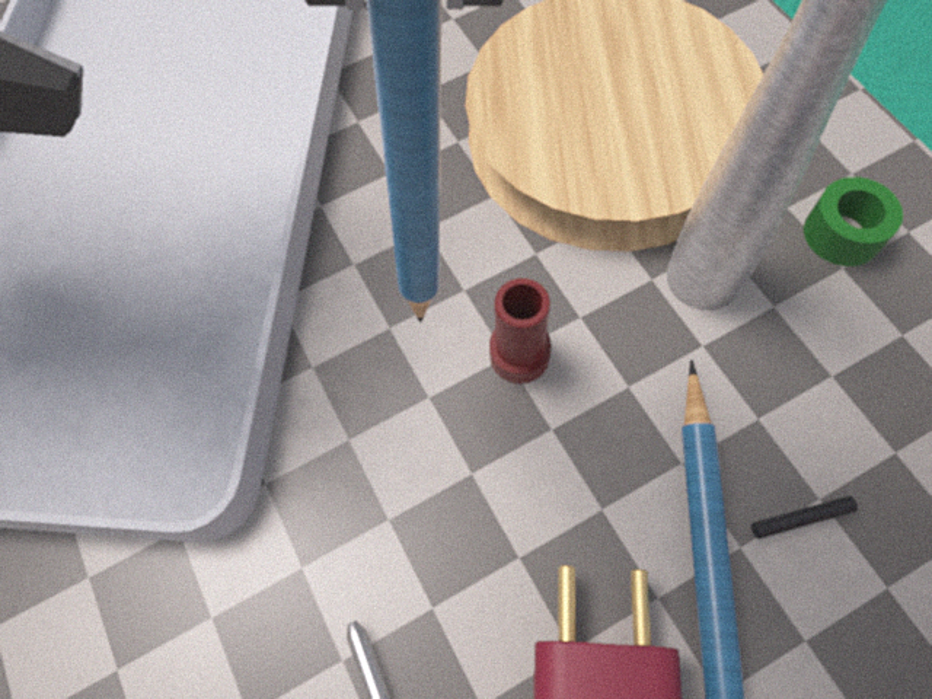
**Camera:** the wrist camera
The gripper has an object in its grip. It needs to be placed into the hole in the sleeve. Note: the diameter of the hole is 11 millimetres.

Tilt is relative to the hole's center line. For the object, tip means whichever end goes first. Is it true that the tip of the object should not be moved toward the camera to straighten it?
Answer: No
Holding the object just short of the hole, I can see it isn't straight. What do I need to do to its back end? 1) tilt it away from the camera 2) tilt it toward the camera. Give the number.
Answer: 1
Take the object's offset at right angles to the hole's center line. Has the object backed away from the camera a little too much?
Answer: No
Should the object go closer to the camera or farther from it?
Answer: Farther
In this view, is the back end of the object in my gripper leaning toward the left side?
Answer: No
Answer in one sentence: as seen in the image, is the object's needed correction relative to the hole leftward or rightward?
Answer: Its needed correction is rightward.
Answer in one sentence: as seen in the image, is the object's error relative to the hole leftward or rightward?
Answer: Its error is leftward.
